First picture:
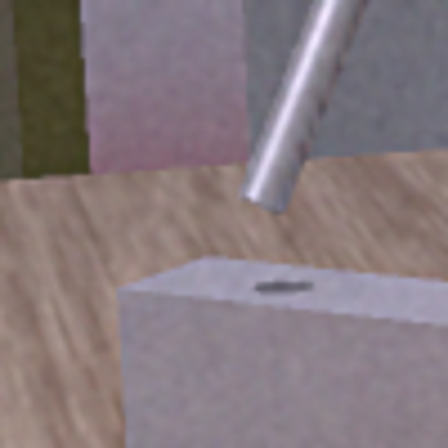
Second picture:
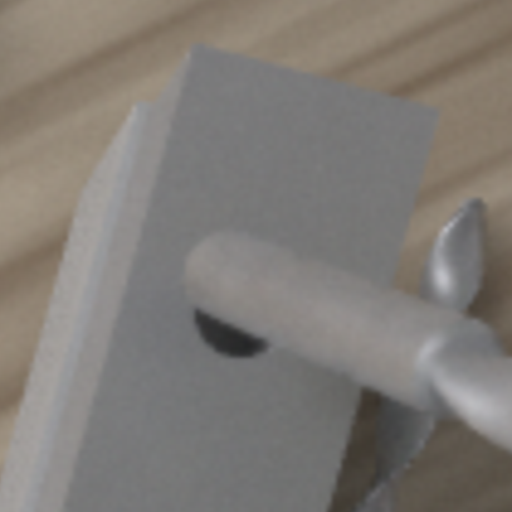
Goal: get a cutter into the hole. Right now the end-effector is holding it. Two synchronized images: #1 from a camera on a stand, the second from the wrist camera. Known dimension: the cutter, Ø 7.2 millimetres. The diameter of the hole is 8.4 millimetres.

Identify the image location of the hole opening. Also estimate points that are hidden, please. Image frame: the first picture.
[283, 286]

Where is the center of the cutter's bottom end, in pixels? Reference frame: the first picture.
[259, 207]

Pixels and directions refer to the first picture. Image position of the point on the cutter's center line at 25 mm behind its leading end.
[327, 37]

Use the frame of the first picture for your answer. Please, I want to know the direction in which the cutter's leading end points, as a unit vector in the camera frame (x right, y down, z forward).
[-0.38, 0.90, 0.23]

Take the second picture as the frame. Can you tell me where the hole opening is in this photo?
[241, 310]

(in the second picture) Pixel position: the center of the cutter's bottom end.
[219, 271]

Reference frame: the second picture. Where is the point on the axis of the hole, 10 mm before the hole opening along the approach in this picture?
[265, 294]

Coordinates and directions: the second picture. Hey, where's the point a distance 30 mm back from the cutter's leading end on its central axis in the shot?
[418, 353]

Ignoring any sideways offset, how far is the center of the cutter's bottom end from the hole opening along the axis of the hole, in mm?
12.3 mm

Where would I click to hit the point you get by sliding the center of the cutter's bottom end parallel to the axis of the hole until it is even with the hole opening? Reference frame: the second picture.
[193, 293]

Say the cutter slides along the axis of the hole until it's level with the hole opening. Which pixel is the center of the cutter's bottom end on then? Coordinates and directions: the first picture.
[263, 293]

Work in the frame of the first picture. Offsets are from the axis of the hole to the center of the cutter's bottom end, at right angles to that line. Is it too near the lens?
Yes

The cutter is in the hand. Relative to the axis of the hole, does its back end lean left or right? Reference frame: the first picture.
Right

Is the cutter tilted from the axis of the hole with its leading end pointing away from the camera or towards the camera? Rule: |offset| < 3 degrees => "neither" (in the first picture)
Towards

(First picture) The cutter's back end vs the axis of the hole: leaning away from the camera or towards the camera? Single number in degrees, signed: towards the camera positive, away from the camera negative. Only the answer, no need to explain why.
-10.9

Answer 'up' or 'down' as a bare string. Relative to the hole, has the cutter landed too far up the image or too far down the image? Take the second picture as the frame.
up

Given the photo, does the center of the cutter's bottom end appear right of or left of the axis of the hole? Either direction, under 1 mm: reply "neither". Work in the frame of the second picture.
Left

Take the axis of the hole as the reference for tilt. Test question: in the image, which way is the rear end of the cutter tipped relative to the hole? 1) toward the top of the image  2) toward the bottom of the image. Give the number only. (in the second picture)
2

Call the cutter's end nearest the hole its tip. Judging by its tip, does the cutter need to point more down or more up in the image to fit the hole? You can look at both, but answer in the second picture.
down
